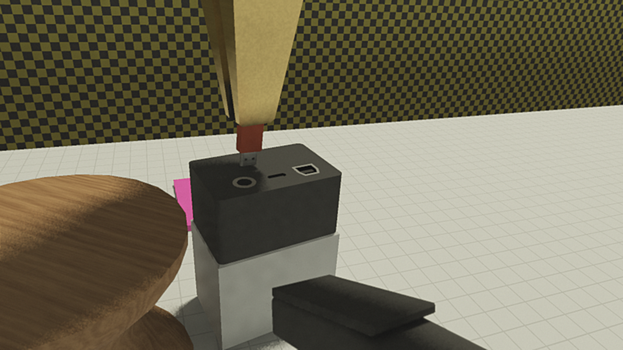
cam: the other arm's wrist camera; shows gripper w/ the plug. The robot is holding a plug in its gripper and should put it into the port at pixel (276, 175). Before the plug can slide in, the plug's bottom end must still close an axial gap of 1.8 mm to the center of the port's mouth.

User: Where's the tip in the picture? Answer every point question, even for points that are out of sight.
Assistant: [247, 164]

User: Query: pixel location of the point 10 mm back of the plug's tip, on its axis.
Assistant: [249, 144]

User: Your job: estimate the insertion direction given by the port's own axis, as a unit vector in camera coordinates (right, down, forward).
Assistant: [-0.05, 0.89, 0.44]

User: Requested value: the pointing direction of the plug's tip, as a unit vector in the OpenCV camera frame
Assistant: [-0.11, 0.92, 0.38]

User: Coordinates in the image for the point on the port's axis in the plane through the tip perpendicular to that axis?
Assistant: [277, 172]

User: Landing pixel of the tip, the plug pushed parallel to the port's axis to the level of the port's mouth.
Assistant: [247, 168]

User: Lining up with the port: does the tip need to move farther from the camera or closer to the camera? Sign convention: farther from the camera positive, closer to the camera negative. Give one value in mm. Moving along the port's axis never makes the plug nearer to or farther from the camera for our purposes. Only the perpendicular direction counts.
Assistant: -7.5

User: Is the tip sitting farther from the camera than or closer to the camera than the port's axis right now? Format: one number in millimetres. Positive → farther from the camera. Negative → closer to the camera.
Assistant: 7.5

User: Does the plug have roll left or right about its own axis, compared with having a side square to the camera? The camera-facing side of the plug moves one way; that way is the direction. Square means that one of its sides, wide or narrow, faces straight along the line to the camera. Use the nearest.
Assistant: right

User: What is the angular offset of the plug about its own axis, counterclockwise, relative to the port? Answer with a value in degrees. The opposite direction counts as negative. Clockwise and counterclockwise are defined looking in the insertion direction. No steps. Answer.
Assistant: 3

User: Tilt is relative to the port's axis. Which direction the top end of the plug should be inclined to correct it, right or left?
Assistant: It should be inclined to the left.

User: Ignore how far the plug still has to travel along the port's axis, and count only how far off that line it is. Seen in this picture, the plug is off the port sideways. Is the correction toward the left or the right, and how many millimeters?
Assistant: Toward the right, 13.2 mm

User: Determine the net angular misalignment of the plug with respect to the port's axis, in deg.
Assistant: 5
